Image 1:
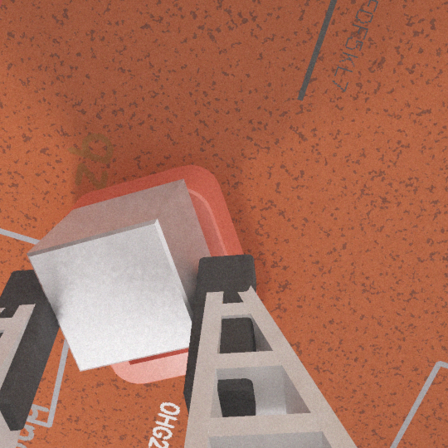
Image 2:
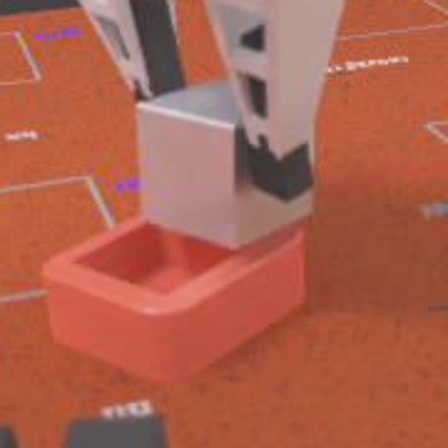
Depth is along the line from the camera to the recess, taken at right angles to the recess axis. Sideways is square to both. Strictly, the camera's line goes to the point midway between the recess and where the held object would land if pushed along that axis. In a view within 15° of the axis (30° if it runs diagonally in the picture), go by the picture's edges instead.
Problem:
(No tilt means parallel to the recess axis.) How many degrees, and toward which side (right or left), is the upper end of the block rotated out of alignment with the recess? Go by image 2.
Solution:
3° to the right
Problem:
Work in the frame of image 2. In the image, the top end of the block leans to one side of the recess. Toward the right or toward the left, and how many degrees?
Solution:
Toward the right, 3°
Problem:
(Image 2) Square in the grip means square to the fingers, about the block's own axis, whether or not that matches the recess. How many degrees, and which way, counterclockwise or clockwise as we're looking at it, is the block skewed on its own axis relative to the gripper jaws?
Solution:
12 degrees counterclockwise
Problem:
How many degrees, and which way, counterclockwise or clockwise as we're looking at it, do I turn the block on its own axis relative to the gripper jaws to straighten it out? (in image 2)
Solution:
12 degrees clockwise
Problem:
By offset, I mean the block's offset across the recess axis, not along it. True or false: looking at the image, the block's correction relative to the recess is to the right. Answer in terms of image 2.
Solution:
False
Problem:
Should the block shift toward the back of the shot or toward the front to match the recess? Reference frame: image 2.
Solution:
Toward the front
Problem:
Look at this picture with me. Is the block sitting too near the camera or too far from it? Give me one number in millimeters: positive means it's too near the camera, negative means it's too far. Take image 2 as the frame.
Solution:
-10 mm
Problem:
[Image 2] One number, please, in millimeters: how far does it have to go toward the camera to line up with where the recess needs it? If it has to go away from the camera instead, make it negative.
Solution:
+10 mm
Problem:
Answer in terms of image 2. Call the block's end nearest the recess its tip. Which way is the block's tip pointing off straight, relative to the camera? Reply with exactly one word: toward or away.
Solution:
toward
